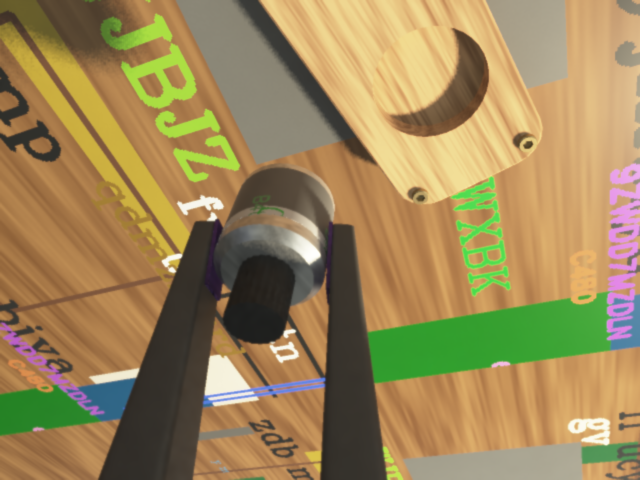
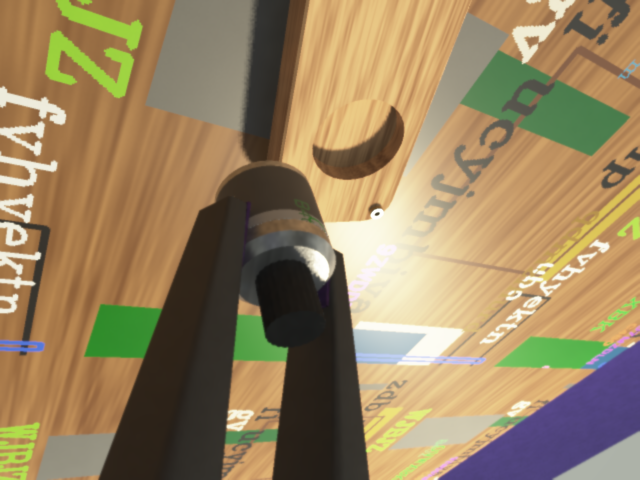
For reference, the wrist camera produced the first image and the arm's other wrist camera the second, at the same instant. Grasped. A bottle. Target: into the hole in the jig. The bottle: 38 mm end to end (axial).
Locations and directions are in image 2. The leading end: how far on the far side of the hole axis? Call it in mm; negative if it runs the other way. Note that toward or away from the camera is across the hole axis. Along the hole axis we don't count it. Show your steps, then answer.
Image 2: leading end at (262, 195), hole at (358, 142)
Image 1: leading end at (287, 200), hole at (429, 85)
Let g be the gap along the axis, d the offset away from image 2's camera, and s the offset to the right in image 2
s ≈ -28.6 mm
In image 2 it looks -0.1 mm out along the axis: 0.65 g + 0.75 d + 0.11 s = -0.1
In image 1 it looks -37.1 mm across the axis (right is positive): 0.68 d + 0.74 s = -37.1
Solving: g = 31.7 mm, d = -23.4 mm
Final answer: -23.4

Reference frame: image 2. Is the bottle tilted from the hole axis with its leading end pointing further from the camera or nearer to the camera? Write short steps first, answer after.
Leading end at (262, 195)
30 mm back along its center line: (287, 296)
If it were straight, that would be at (290, 299)
The difference has a component of 3.4 px nearer to the camera
At about 3.18 px/mm, that's 3.4 / 3.18 = 1.1 mm
Its tail end leans asin(1.1 / 30) = 2° that way, so its leading end points further from the camera
Final answer: Further

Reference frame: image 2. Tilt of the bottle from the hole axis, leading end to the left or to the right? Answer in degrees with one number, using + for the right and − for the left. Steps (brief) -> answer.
Leading end at (262, 195)
30 mm back along its center line: (287, 296)
If it were straight, that would be at (290, 299)
The difference has a component of 1.2 px to the left
At about 5.29 px/mm, that's 1.2 / 5.29 = 0.2 mm
Its tail end leans asin(0.2 / 30) = 0° that way
Final answer: 0
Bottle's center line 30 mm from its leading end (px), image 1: (262, 292)
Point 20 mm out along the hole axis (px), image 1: (439, 120)
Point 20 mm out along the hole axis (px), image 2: (380, 184)
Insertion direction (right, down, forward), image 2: [-0.26, -0.71, 0.66]
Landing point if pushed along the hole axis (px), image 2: (242, 118)
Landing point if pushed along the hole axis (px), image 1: (301, 134)

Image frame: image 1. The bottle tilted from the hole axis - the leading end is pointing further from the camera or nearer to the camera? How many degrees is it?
Further, 1 degree
